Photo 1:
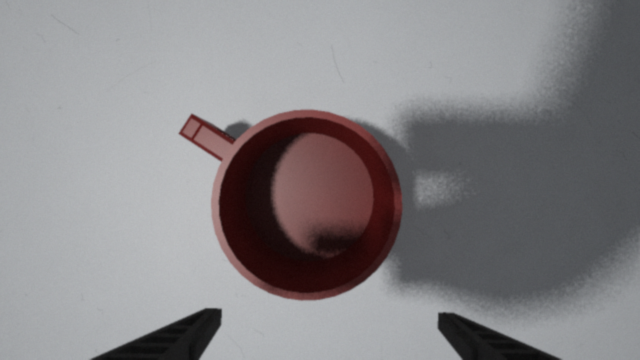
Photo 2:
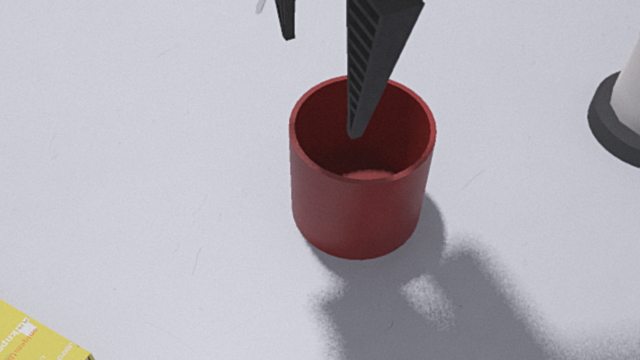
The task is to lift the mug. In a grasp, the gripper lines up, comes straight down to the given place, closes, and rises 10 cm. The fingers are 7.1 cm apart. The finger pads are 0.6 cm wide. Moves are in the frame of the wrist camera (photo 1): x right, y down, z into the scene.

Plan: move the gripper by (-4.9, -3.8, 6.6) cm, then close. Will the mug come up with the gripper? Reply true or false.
true

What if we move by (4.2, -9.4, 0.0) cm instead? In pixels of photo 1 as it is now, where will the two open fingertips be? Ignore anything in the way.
(350, 30) and (565, 35)

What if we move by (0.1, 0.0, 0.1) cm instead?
(226, 315) and (440, 319)
